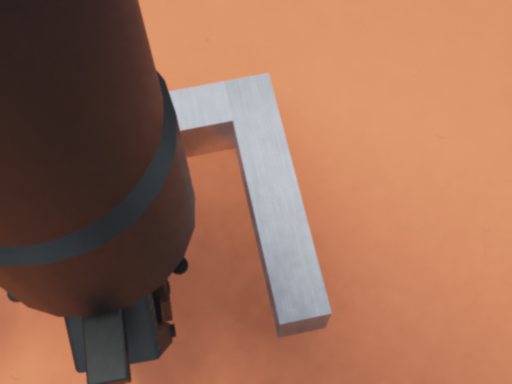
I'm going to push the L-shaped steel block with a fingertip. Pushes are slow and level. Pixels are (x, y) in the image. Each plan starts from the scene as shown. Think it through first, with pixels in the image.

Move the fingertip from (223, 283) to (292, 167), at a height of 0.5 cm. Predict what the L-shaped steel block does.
Center of mass: (242, 177)
Looking along the push, its line passes 1.5 cm right of the center of mass.
Pushing on the right turns it counterclockwise.
Answer: It slides, and turns counterclockwise by about 40° (seen from above).

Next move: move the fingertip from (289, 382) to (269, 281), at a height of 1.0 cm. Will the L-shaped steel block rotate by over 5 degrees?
Center of mass: (242, 177)
Looking along the push, its line passes 0.2 cm right of the center of mass.
That leaves almost no lever to turn it.
Answer: No.

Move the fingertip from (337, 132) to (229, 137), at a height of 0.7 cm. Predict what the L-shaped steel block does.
Center of mass: (242, 177)
Looking along the push, its line passes 2.3 cm right of the center of mass.
Pushing on the right turns it counterclockwise.
Answer: It slides, and turns counterclockwise by about 25° (seen from above).

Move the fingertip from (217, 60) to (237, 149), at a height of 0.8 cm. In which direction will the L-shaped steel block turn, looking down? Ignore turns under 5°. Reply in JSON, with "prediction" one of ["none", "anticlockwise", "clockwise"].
Center of mass: (242, 177)
Looking along the push, its line passes 0.1 cm left of the center of mass.
That leaves almost no lever to turn it.
Answer: {"prediction": "none"}

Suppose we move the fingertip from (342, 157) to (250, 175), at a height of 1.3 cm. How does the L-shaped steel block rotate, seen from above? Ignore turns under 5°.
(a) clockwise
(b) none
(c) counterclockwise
Center of mass: (242, 177)
The line of the push goes through the center of mass.
That leaves almost no lever to turn it.
Answer: b

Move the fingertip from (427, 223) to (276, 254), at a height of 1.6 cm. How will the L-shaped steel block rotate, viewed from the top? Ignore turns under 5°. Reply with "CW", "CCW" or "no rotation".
Center of mass: (242, 177)
Looking along the push, its line passes 3.8 cm left of the center of mass.
Pushing on the left turns it clockwise.
Answer: CW

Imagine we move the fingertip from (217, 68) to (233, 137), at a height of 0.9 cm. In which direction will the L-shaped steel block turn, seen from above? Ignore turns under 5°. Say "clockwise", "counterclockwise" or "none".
Center of mass: (242, 177)
The line of the push goes through the center of mass.
That leaves almost no lever to turn it.
Answer: none

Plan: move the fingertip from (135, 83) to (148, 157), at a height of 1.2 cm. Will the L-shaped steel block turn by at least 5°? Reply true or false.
Center of mass: (242, 177)
Looking along the push, its line passes 3.9 cm right of the center of mass.
Pushing on the right turns it counterclockwise.
Answer: true
